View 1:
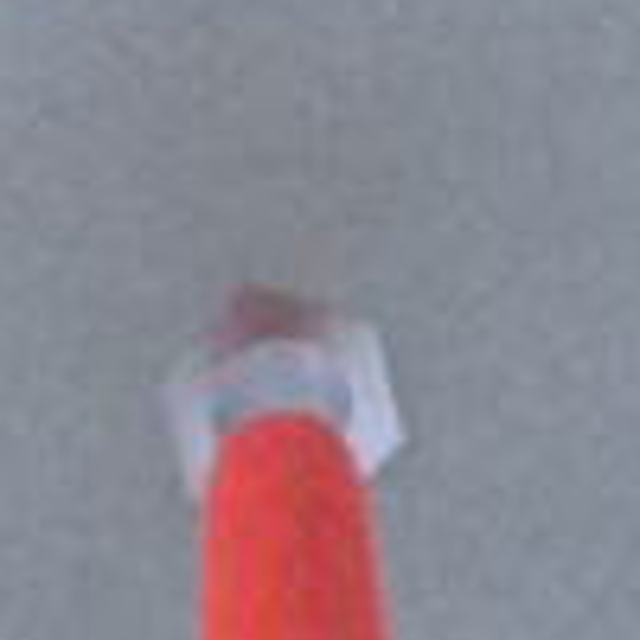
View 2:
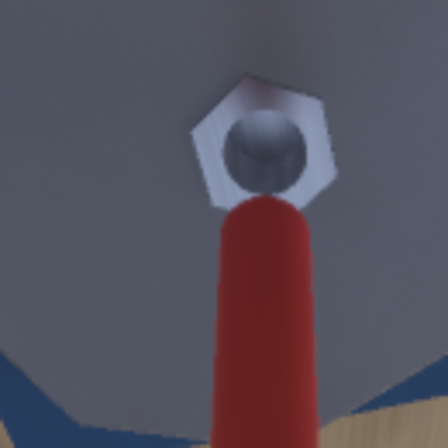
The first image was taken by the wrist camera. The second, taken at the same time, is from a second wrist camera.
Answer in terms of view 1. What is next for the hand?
It's lined up and straight, so guide it straight in.
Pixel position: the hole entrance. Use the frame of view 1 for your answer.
(280, 408)
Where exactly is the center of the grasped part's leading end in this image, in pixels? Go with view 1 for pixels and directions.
(284, 485)
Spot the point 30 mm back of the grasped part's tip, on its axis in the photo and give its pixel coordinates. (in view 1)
(289, 591)
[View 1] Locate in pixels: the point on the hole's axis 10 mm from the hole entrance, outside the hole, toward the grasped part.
(282, 434)
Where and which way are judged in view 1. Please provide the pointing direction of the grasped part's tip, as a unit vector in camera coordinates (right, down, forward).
[-0.07, -0.42, 0.90]
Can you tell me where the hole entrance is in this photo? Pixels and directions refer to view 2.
(265, 154)
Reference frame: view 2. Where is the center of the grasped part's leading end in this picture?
(265, 239)
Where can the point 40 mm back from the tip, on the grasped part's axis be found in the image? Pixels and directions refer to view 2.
(264, 394)
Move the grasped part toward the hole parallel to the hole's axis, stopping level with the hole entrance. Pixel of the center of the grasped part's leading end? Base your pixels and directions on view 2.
(265, 154)
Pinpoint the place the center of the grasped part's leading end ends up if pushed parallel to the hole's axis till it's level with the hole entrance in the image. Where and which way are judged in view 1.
(280, 409)
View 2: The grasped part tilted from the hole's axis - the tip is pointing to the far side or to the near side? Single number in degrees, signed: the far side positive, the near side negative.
0
